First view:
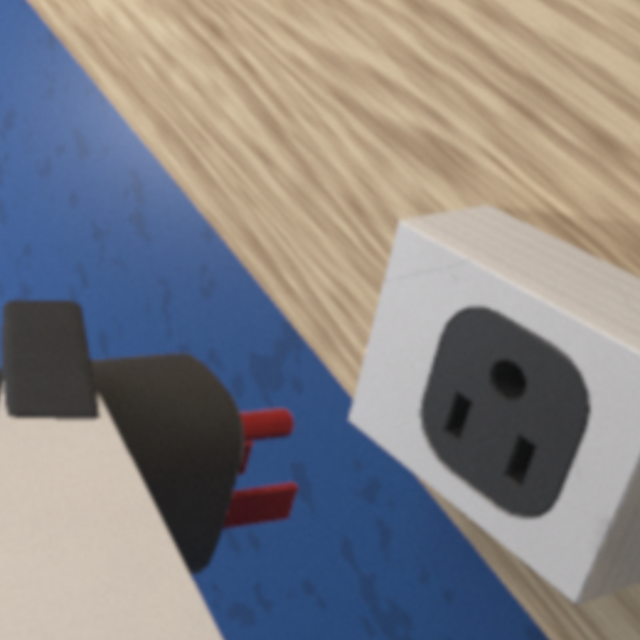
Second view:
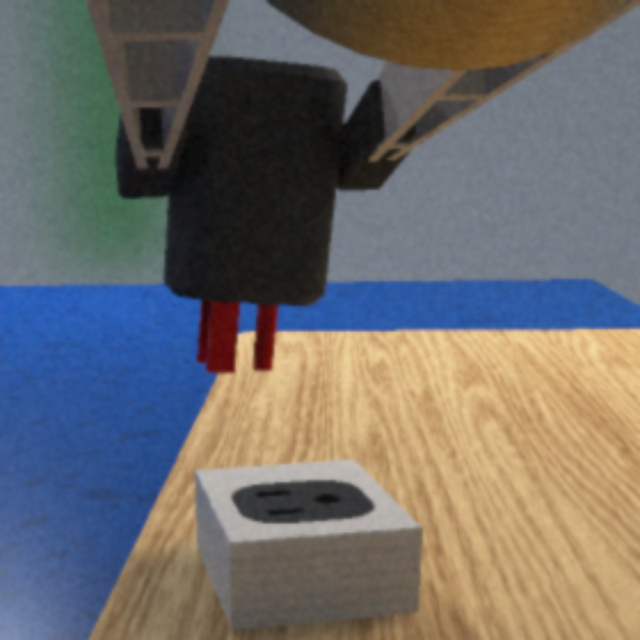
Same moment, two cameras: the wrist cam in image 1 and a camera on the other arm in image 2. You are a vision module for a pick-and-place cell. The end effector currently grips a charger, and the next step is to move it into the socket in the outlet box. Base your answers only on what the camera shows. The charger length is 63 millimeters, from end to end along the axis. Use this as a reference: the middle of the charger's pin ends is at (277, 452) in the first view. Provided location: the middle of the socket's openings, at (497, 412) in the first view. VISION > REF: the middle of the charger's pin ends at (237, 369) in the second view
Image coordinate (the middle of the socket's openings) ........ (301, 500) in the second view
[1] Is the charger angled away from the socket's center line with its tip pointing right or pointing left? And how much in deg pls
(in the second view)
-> Left, 6°
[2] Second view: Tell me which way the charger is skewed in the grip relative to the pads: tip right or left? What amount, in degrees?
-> Left, 6°
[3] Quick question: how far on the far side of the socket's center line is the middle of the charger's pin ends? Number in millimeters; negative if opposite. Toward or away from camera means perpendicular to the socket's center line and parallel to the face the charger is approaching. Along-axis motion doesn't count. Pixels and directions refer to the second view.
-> 12.8
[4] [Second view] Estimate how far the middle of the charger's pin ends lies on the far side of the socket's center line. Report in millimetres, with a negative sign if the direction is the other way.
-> 12.8
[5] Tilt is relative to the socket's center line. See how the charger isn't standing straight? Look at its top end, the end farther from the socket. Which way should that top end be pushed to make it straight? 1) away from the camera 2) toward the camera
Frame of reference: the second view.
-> 2
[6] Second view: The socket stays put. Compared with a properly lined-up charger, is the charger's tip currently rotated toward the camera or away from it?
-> The tip is rotated 3° toward the camera.
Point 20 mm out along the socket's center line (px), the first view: (395, 438)
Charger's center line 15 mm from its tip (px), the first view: (200, 462)
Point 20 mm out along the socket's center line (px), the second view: (302, 414)
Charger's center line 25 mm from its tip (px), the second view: (246, 256)
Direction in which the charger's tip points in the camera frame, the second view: [-0.07, 0.94, 0.32]
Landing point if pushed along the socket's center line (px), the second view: (238, 483)
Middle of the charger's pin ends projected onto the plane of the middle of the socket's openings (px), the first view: (408, 419)
